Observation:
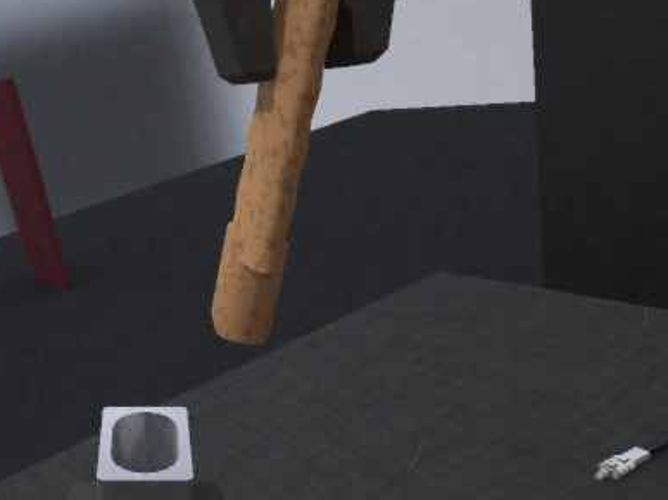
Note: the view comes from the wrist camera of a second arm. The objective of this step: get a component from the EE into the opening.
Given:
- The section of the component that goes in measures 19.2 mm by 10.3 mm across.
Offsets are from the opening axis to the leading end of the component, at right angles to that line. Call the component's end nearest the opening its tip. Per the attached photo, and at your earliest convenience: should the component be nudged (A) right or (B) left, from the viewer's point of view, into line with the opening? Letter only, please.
B
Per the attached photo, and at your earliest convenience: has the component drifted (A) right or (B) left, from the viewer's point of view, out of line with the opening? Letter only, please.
A
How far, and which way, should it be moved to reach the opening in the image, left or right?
17.5 mm left
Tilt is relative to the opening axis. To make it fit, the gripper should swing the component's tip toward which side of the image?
Right
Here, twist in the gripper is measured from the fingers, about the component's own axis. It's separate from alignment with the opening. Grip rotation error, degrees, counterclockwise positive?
-11°
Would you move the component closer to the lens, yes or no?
Yes
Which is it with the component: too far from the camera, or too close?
Too far from the camera, 10.6 mm.
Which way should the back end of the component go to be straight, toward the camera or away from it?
Toward the camera, by 3°.
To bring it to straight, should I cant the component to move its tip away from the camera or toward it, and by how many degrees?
Tip away from the camera, 3°
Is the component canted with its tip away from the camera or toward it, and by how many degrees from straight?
Tip toward the camera, 3°
